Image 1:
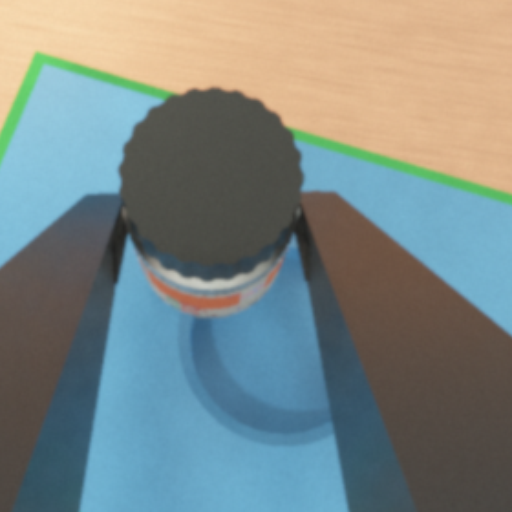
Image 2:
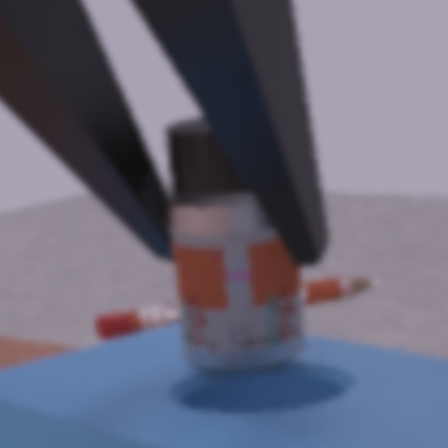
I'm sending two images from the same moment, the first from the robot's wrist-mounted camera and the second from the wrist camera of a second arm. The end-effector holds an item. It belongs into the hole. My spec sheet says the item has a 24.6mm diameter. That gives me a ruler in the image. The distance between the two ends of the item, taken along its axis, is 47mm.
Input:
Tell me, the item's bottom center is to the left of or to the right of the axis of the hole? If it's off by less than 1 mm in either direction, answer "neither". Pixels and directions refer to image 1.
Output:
left
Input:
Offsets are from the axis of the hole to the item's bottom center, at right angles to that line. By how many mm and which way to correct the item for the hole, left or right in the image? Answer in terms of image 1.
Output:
12.2 mm right
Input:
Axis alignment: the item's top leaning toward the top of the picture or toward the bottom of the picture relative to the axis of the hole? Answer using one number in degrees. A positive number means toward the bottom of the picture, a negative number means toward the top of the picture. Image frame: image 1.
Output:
2
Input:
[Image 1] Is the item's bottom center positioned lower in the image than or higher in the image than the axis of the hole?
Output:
higher
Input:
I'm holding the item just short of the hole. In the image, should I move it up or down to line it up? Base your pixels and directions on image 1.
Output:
down
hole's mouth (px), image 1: (283, 335)
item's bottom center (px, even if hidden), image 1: (211, 248)
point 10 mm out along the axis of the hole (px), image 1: (287, 325)
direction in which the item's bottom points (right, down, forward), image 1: [-0.02, 0.33, 0.94]
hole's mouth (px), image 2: (261, 386)
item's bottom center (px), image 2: (244, 360)
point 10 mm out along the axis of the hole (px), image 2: (258, 334)
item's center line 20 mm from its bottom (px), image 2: (236, 262)
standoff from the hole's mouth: 0.5 mm
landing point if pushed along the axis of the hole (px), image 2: (245, 362)
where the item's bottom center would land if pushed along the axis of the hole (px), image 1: (211, 248)
